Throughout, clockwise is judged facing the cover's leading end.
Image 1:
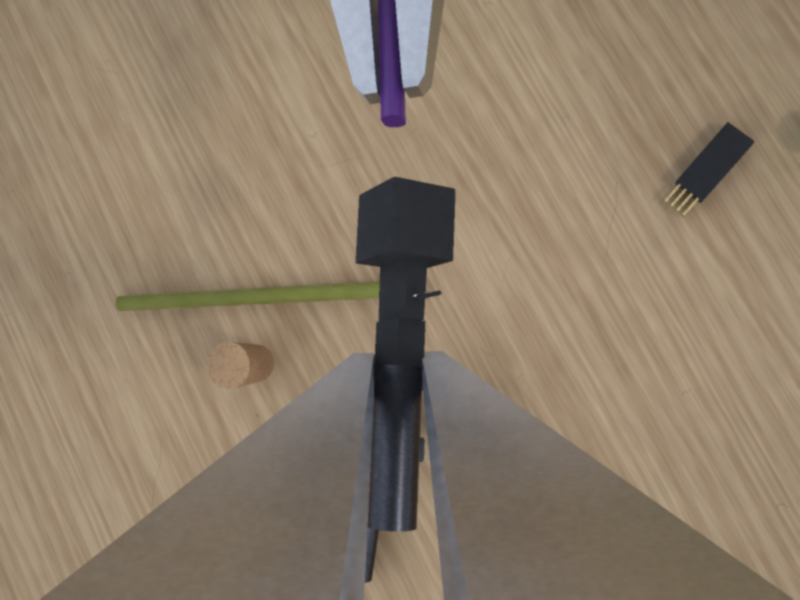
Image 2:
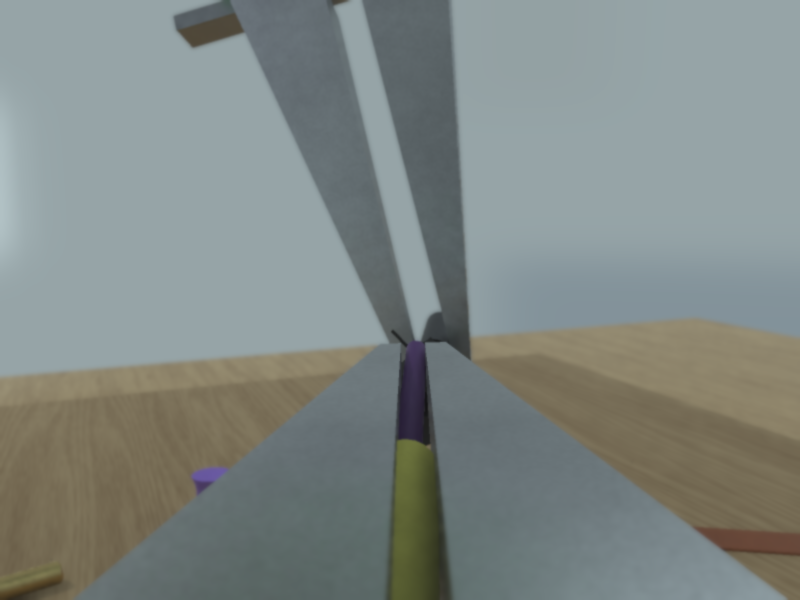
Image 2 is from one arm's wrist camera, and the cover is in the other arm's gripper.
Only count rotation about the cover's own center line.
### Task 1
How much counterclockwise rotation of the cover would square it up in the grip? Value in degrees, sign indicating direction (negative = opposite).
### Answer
-27.8
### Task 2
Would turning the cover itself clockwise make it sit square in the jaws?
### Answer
yes
